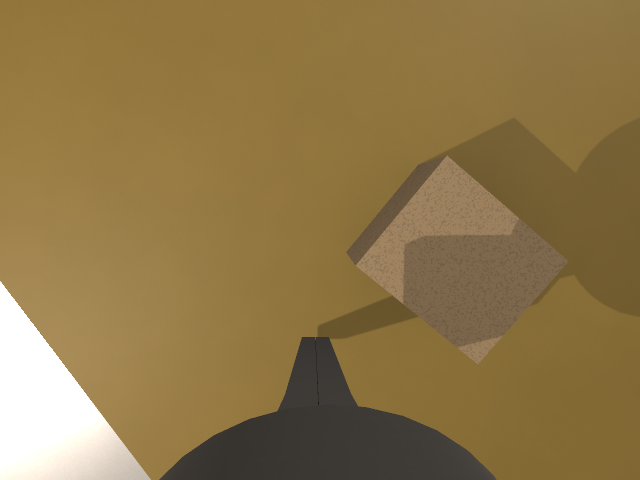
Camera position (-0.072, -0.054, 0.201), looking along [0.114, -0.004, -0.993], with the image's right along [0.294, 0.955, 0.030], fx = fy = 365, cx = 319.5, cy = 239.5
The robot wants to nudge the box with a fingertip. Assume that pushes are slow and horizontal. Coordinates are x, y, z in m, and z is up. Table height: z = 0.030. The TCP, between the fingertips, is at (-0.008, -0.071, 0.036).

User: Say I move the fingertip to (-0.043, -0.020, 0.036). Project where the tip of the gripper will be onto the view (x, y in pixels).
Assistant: (398, 238)

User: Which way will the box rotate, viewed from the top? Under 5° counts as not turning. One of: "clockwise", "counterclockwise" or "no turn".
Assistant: clockwise
